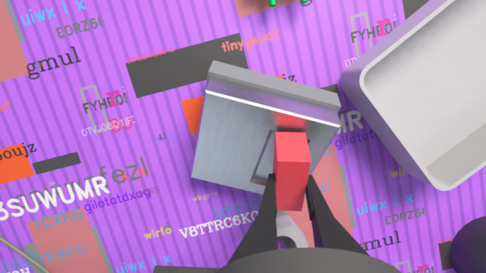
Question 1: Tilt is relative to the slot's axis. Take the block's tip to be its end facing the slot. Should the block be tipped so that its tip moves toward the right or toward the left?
Its tip should move toward the right.
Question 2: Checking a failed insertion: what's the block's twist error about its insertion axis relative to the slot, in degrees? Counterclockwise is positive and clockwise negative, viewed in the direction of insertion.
14.1°
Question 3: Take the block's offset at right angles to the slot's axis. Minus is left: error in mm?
5.6 mm
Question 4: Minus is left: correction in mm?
-5.6 mm
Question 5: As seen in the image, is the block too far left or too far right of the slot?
Too far right
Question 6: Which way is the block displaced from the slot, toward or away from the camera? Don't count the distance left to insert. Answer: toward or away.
toward
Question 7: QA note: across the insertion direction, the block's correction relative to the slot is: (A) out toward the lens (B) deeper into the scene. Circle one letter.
B
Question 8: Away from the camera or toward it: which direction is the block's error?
Toward the camera.
